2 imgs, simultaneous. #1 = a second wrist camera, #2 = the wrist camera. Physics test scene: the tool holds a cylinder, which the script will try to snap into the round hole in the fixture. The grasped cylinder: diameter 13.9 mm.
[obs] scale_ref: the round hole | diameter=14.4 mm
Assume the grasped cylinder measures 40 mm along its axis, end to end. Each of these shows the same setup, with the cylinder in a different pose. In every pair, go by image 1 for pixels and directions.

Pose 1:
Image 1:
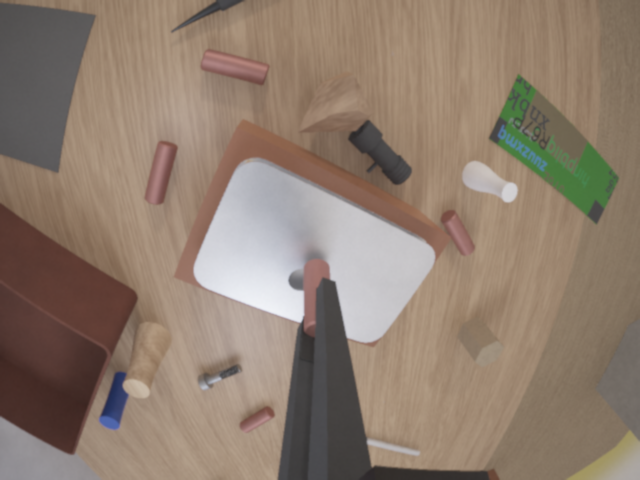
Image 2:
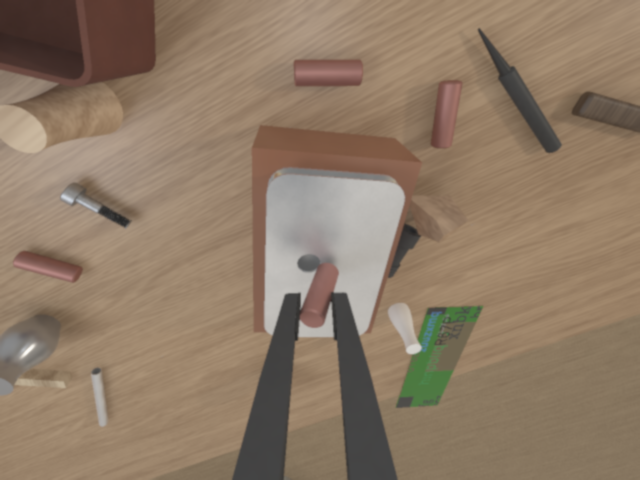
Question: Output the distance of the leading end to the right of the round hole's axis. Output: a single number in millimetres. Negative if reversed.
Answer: 9.7
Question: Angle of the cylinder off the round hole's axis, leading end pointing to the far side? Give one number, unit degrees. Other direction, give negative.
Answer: -16
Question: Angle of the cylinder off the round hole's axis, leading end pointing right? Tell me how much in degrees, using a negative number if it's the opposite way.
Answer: 10
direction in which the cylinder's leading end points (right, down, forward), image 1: [-0.04, -0.67, 0.74]
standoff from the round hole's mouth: 3.2 mm

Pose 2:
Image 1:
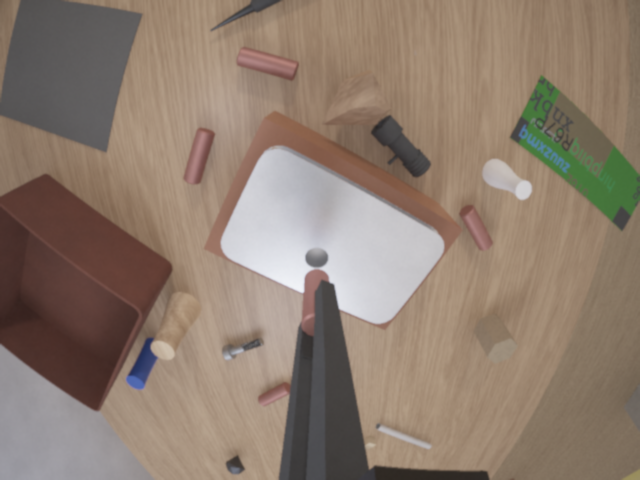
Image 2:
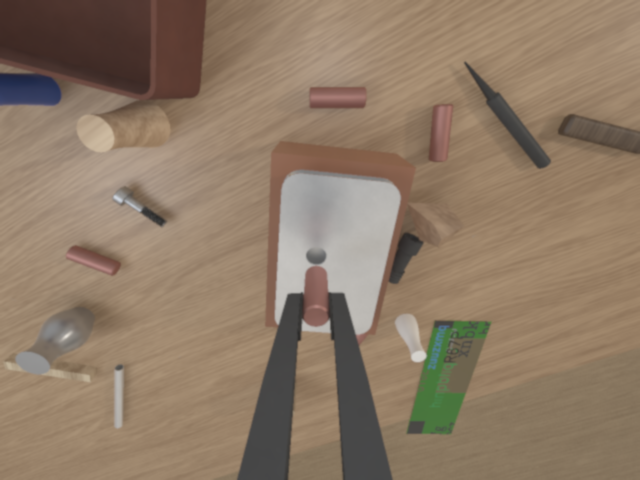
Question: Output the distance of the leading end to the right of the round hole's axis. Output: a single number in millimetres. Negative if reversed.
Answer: 0.0
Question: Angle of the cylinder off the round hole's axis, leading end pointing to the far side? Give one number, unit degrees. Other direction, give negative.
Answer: 0
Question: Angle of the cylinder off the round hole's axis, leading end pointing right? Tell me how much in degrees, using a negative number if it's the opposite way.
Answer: 0
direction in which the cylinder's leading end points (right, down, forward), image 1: [-0.01, -0.44, 0.90]
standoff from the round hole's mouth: 23.3 mm

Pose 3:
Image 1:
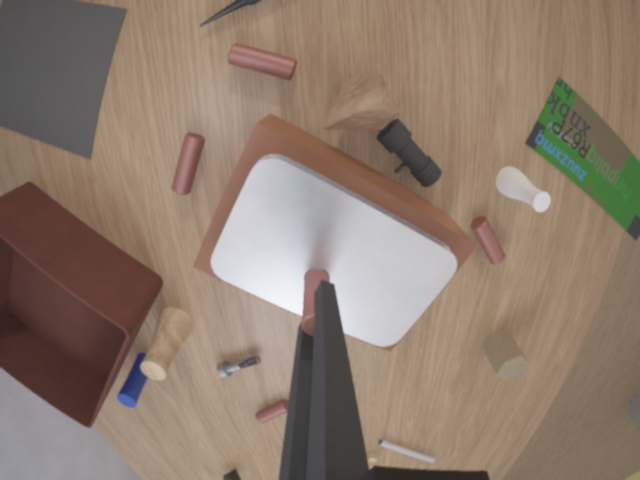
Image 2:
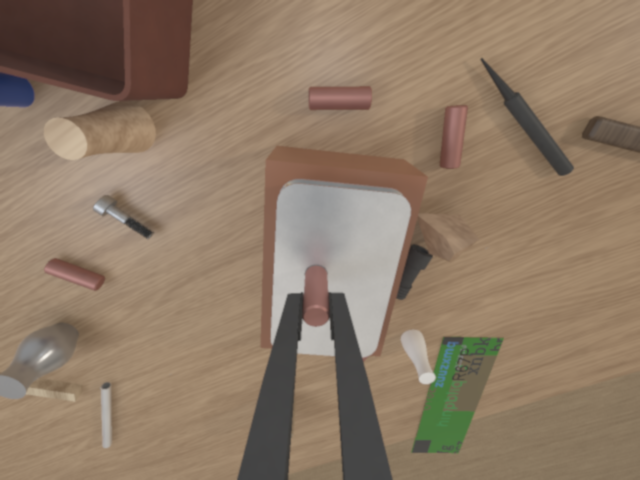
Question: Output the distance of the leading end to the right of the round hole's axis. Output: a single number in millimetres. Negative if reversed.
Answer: 0.0
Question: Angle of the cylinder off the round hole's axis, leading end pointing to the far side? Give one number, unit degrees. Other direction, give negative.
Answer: 0
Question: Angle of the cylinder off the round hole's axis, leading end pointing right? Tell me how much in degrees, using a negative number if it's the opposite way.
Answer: 0
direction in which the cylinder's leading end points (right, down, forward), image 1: [-0.01, -0.44, 0.90]
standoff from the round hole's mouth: 0.1 mm

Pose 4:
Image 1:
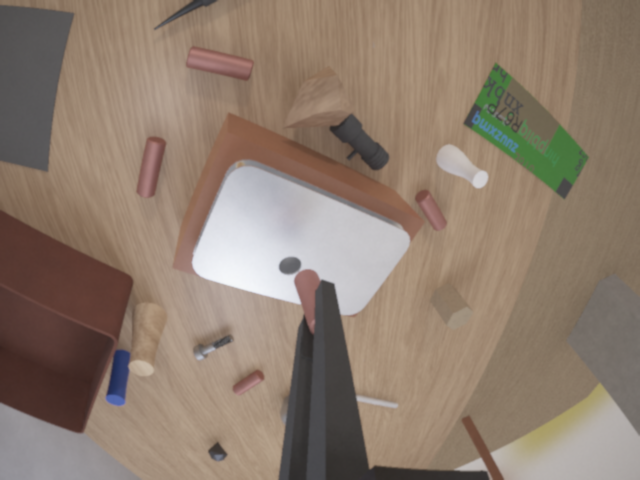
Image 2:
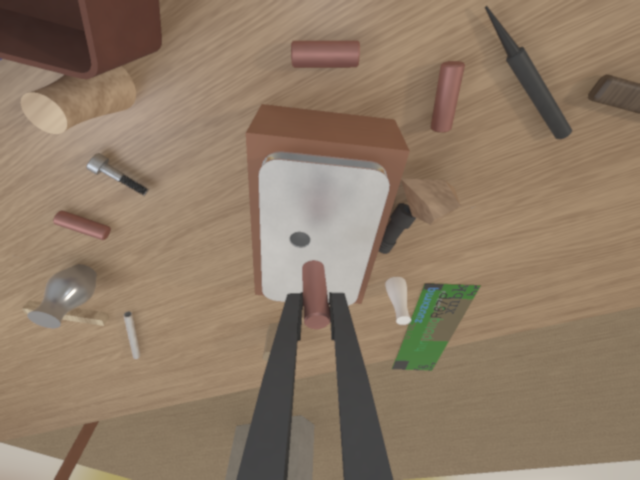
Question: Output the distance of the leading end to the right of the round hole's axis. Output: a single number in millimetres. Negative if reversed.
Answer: 6.6
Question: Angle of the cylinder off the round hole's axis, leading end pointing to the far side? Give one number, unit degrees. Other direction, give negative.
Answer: 5
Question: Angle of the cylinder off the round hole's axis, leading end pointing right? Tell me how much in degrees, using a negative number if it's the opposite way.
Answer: -2
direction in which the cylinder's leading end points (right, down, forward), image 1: [-0.25, -0.45, 0.86]
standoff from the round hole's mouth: 24.0 mm

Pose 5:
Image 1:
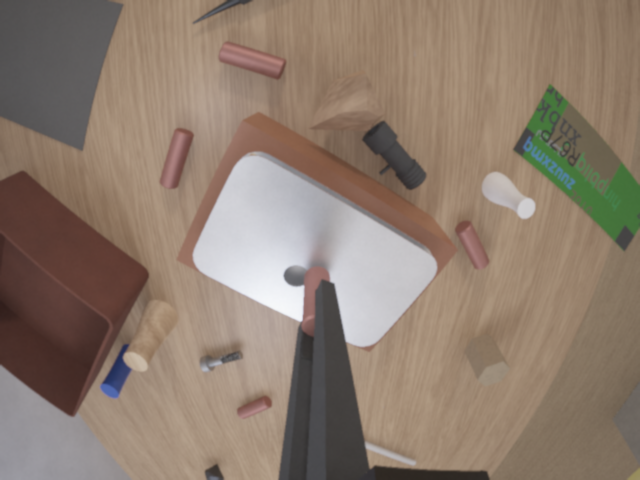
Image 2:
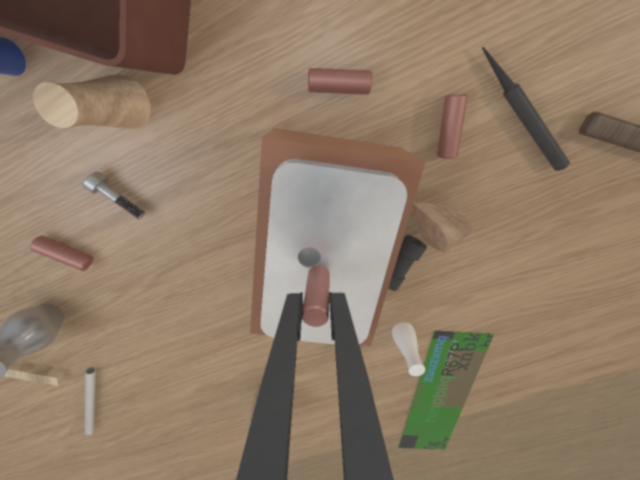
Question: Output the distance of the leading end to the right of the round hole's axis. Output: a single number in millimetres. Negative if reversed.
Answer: 11.4
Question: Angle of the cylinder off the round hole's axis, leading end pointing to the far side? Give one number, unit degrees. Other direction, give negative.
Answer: -3
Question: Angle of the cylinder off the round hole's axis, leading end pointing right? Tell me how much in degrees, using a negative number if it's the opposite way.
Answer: 0
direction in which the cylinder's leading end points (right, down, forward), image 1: [0.00, -0.49, 0.87]
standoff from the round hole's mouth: 2.5 mm

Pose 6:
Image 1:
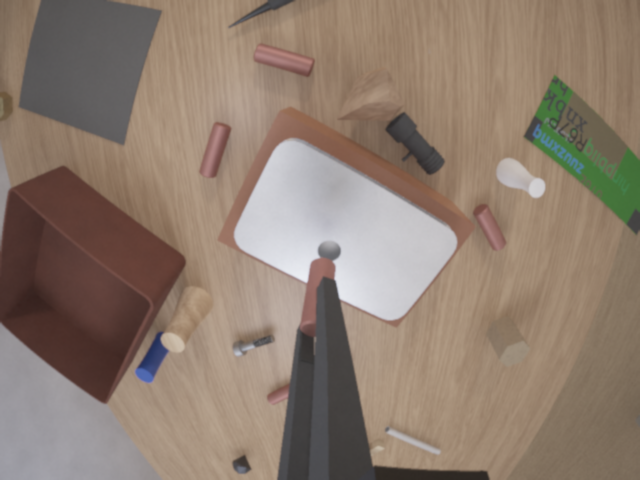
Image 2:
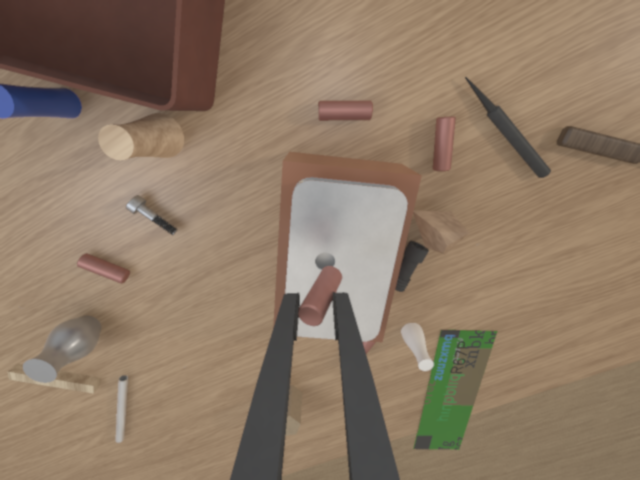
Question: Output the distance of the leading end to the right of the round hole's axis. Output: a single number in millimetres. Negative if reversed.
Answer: -3.1
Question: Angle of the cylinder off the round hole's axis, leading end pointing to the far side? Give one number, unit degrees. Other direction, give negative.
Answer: -19
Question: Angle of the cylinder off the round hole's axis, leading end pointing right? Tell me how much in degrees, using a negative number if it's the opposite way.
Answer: 3
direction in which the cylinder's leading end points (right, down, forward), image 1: [0.10, -0.69, 0.72]
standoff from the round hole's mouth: 27.0 mm
